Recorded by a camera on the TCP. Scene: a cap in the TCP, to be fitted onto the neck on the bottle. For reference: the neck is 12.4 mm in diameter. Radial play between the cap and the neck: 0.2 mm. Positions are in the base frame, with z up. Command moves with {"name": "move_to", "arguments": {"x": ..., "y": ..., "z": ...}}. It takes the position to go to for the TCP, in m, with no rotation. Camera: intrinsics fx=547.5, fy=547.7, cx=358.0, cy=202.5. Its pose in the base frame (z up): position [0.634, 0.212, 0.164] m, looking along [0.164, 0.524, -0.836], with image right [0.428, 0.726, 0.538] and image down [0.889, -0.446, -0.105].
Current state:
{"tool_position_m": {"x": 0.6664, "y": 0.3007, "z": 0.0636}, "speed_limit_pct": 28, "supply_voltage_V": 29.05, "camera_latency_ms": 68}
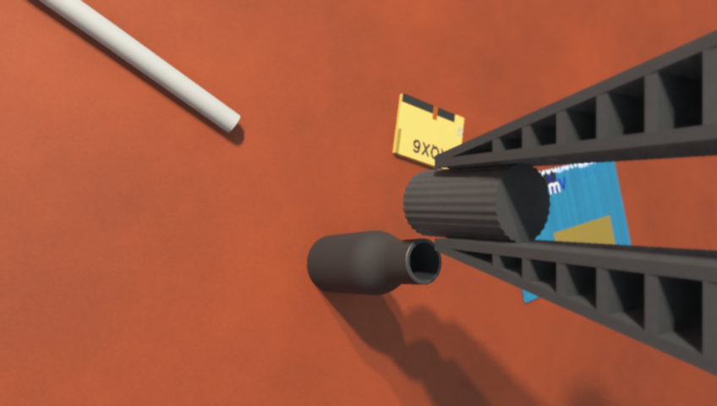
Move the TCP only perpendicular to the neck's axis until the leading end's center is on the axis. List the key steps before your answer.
Now at {"x": 0.6664, "y": 0.3007, "z": 0.0636}
Move by {"x": 0.0137, "y": -0.0065, "z": 0.0000}
x: 0.6664 + 0.0137 = 0.6801
y: 0.3007 - 0.0065 = 0.2942
z: 0.0636 + 0.0000 = 0.0636
So: {"name": "move_to", "arguments": {"x": 0.6801, "y": 0.2942, "z": 0.0636}}
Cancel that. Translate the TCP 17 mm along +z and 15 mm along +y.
{"name": "move_to", "arguments": {"x": 0.6664, "y": 0.3157, "z": 0.0806}}
